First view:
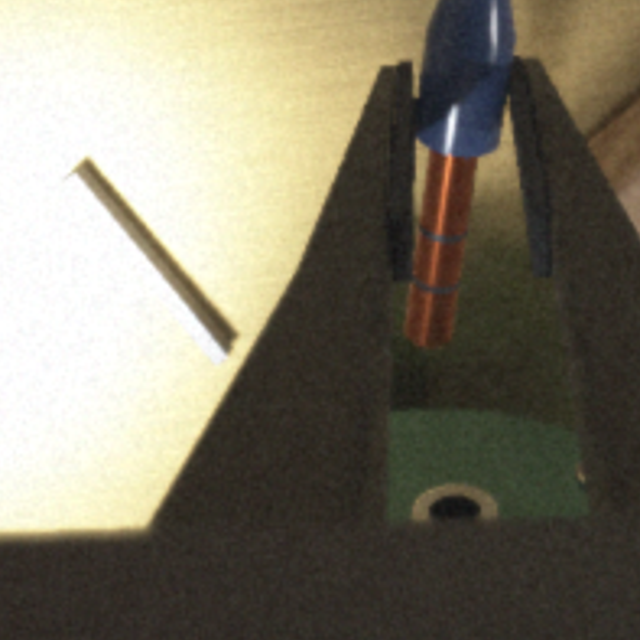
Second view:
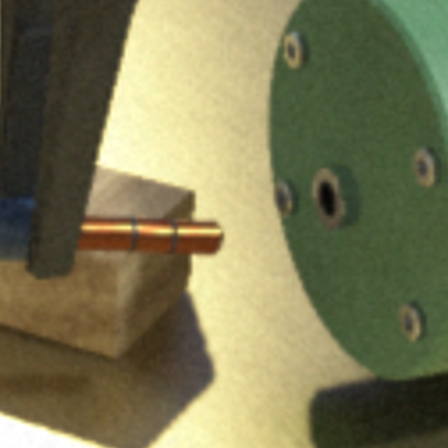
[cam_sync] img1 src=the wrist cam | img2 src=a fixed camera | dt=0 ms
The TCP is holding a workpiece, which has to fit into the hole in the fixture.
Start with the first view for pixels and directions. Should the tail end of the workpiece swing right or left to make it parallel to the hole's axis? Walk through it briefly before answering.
Leading end at [427, 338]
30 mm back along its center line: [456, 134]
If it were straight, that would be at [411, 119]
The difference has a component of 43.1 px right
At about 7.87 px/mm, that's 43.1 / 7.87 = 5.5 mm
Its tail end leans asin(5.5 / 30) = 11° that way, so its leading end points left
So: Left
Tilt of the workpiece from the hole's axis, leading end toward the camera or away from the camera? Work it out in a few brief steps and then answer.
If it were straight, the workpiece would be seen about 62° from end-on
It's seen about 54° from end-on
Its tail end leans 62 - 54 = 8° toward the camera, so its leading end points away from the camera
So: Away
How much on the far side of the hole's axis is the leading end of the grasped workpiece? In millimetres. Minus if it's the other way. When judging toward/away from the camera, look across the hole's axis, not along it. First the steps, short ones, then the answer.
The first view: leading end at [427, 338], hole at [454, 511]
The second view: leading end at [219, 238], hole at [327, 198]
Let g be the gap along the axis, d the offset away from the first view's camera, and s the offset to the right in the first view
s ≈ -2.1 mm
In the first view it looks 20.5 mm out along the axis: 0.82 g + 0.57 d = 20.5
In the second view it looks 3.2 mm across the axis (down is positive): 0.86 d - 0.51 s = 3.2
Solving: g = 23.3 mm, d = 2.5 mm
So: 2.5
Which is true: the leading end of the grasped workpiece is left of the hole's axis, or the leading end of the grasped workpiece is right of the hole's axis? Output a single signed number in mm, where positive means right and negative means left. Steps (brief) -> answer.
Leading end at [427, 338], hole at [454, 511]
Gap along the axis ≈ 23.2 mm
Pushed straight in, it lands at [438, 500]
Its miss has a component of 15.5 px left
Scale that way ≈ 7.49 px/mm
Offset = 15.5 / 7.49 = 2.1 mm
So: -2.1
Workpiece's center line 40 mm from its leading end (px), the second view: [6, 230]
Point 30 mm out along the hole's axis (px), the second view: [180, 227]
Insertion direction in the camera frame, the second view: [0.90, -0.19, 0.38]
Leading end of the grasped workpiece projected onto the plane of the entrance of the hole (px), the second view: [332, 216]
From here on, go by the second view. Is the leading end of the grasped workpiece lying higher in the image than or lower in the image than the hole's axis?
Lower
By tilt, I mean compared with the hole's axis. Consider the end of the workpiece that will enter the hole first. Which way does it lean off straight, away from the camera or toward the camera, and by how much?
Toward the camera, 5°
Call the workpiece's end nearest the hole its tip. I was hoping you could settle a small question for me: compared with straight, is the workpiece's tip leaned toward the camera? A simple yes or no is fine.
Yes
